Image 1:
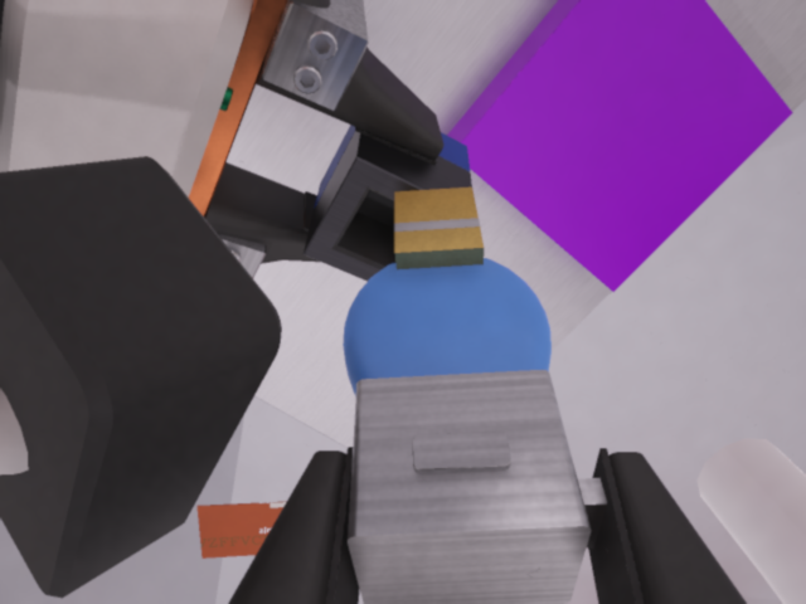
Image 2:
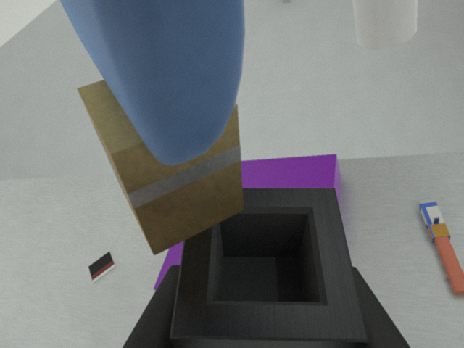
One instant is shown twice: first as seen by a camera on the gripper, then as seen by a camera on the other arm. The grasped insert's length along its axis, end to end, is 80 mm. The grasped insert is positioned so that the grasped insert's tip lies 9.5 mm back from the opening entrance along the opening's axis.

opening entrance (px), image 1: [386, 236]
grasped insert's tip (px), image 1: [434, 220]
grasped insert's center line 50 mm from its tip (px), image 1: [450, 389]
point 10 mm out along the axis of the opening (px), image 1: [384, 260]
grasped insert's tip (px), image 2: [180, 201]
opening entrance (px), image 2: [264, 250]
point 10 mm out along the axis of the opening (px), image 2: [266, 221]
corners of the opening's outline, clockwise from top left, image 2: [218, 210], [308, 210], [321, 299], [212, 298]
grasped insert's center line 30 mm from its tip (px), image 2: [139, 45]
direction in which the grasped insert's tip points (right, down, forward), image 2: [0.06, 0.69, 0.72]
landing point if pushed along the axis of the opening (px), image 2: [187, 230]
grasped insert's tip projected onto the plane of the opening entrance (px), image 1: [433, 197]
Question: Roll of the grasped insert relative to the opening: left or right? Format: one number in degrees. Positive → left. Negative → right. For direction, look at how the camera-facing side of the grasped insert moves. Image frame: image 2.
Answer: -32
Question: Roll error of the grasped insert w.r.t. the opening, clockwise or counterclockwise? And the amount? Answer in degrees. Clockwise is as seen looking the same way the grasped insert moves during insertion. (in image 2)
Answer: counterclockwise, 32 degrees
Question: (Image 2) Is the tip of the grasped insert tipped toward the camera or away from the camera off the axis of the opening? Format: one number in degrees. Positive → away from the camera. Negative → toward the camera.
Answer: -2
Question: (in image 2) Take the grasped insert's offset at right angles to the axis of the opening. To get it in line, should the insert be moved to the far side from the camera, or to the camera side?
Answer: To the camera side, 6.7 mm.
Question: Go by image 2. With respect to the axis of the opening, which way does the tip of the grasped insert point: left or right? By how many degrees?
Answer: right, 1 degree
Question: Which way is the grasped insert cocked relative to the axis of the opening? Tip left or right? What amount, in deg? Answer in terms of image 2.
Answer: right, 1 degree
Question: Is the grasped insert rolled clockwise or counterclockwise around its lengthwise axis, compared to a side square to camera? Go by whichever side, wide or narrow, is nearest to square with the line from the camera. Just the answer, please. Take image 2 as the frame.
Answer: counterclockwise
